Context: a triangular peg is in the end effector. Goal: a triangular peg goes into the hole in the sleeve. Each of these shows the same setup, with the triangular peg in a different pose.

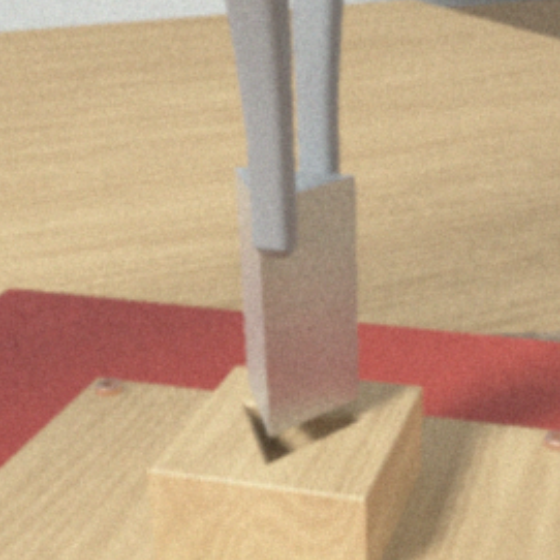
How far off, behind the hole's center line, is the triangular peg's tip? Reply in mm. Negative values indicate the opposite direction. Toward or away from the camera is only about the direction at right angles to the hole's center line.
0.0
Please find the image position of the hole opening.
(293, 424)

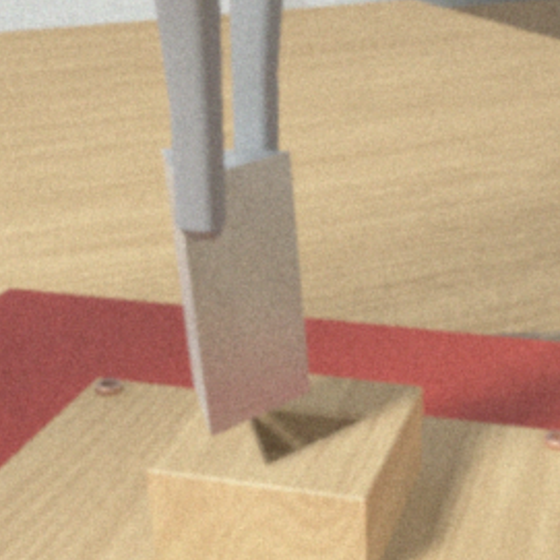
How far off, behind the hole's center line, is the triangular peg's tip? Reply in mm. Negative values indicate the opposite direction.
-11.0
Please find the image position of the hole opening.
(293, 424)

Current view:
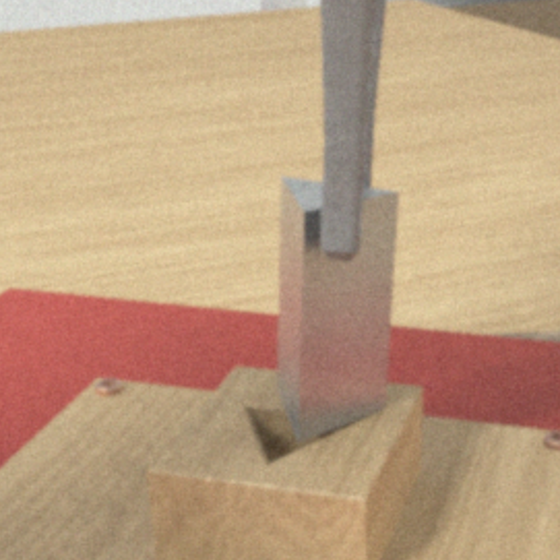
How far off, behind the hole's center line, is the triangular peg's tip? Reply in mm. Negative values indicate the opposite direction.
2.2
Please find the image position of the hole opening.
(293, 424)

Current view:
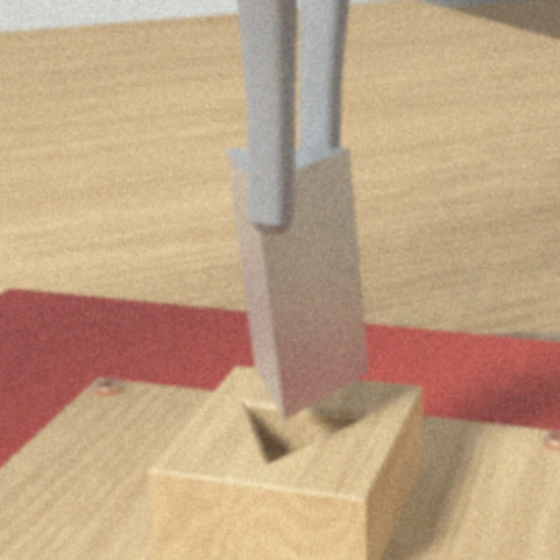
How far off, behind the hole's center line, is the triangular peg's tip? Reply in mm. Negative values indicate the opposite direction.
-0.6
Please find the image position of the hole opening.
(293, 424)

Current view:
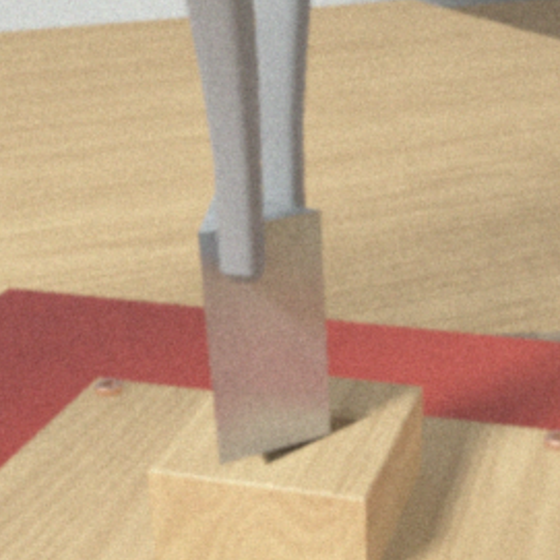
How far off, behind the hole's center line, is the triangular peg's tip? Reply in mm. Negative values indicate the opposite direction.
-3.3
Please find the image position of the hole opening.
(293, 424)

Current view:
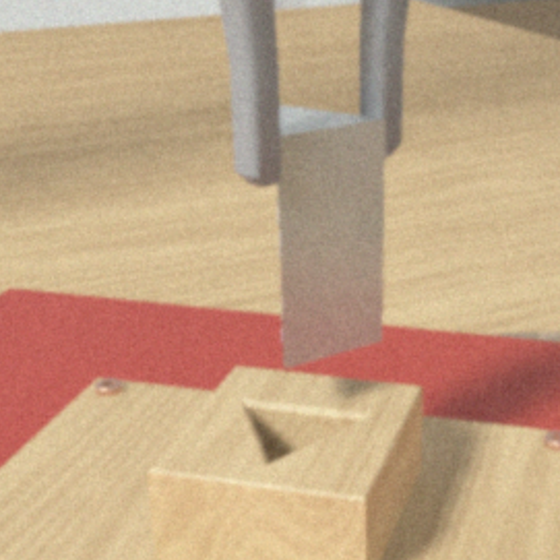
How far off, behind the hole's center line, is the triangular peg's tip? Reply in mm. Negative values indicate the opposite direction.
9.6
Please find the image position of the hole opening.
(293, 424)

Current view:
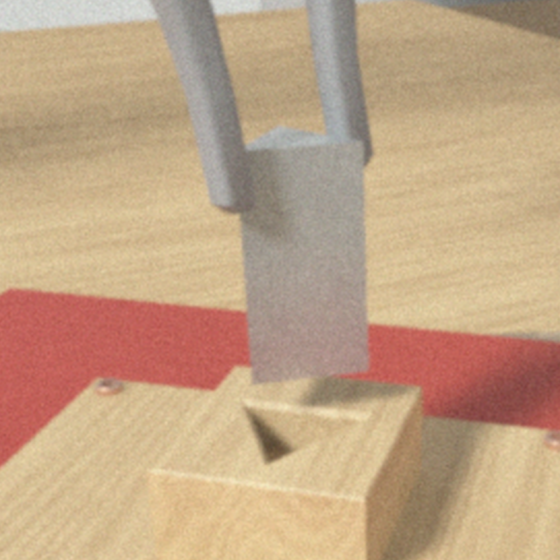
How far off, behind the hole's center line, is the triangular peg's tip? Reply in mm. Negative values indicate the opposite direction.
6.5
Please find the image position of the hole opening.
(293, 424)
